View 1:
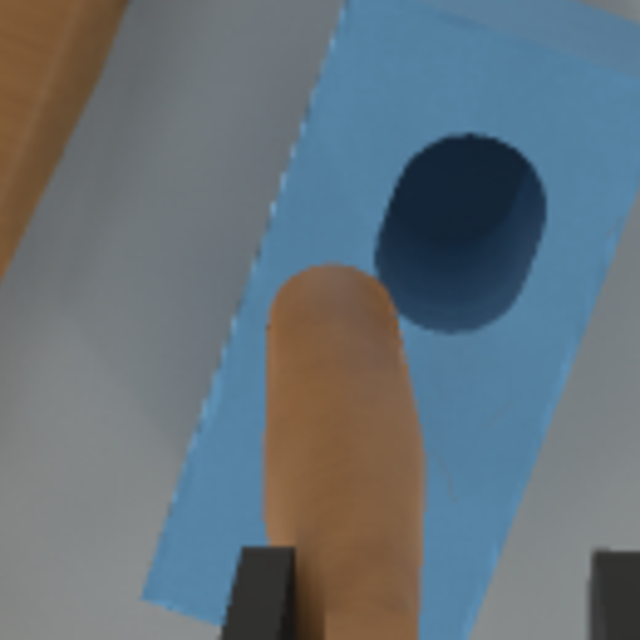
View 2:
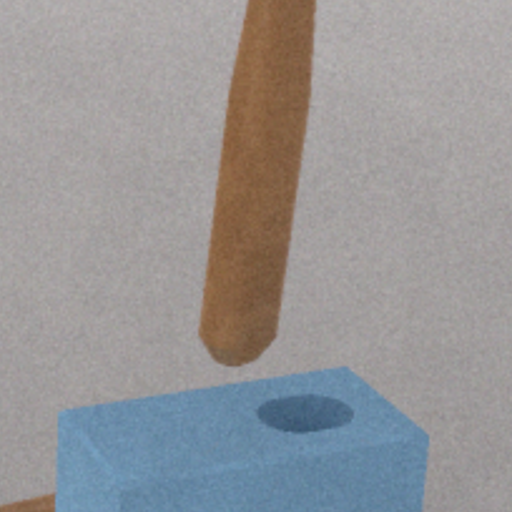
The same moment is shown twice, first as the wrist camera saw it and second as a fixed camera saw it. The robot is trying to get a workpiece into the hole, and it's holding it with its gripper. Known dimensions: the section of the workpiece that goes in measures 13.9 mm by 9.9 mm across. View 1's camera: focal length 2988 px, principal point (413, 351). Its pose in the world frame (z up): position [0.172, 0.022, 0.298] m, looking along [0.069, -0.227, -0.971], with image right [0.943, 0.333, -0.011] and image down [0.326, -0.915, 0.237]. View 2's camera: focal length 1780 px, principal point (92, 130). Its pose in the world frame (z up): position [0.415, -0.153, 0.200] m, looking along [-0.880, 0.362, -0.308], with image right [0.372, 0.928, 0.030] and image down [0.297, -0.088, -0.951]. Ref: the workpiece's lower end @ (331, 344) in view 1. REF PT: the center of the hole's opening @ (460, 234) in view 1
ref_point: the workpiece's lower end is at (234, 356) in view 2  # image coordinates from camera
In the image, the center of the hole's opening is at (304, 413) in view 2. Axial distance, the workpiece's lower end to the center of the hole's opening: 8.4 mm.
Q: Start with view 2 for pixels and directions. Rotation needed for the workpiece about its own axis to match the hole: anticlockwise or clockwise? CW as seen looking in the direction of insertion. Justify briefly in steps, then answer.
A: Across its leading end, its midline runs from (221, 349) to (247, 363)
Matched to the hole, that would run from (226, 348) to (242, 364)
So it's rolled about 19° anticlockwise
=> clockwise
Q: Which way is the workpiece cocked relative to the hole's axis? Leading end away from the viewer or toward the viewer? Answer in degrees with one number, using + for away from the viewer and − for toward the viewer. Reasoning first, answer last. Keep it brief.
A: If it were straight, the workpiece would be seen about 65° from end-on
It's seen about 64° from end-on
Its back end leans 65 - 64 = 1° toward the viewer, so its leading end points away from the viewer
=> 1
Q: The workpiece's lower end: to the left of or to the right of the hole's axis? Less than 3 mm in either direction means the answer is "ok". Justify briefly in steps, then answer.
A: Leading end at (234, 356), hole at (304, 413)
Gap along the axis ≈ 8.4 mm
Pushed straight in, it lands at (231, 403)
Its miss has a component of 73.6 px to the left
Scale that way ≈ 6.19 px/mm
Offset = 73.6 / 6.19 = 11.9 mm
=> left
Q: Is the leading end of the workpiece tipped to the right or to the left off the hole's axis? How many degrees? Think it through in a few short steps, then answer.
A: Leading end at (234, 356)
50 mm back along its center line: (274, 61)
If it were straight, that would be at (252, 58)
The difference has a component of 21.8 px to the right
At about 6.56 px/mm, that's 21.8 / 6.56 = 3.3 mm
Its back end leans asin(3.3 / 50) = 4° that way, so its leading end points to the left
=> 4° left
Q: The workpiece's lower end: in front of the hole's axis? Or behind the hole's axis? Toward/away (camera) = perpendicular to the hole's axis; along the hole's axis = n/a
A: behind
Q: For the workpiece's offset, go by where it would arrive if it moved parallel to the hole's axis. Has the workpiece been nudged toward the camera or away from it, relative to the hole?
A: Away from it
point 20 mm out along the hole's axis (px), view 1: (461, 289)
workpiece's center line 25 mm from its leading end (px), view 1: (338, 417)
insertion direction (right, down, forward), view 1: [0.01, -0.24, 0.97]
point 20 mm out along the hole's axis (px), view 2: (313, 299)
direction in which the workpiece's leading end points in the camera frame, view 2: [-0.09, 0.94, 0.32]
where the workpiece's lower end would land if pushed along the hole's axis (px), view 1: (335, 319)
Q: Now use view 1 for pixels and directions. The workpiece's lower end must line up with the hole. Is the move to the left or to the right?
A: right
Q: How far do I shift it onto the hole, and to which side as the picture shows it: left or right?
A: 9.8 mm to the right
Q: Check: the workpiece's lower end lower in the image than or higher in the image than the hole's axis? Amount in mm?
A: 6.8 mm lower
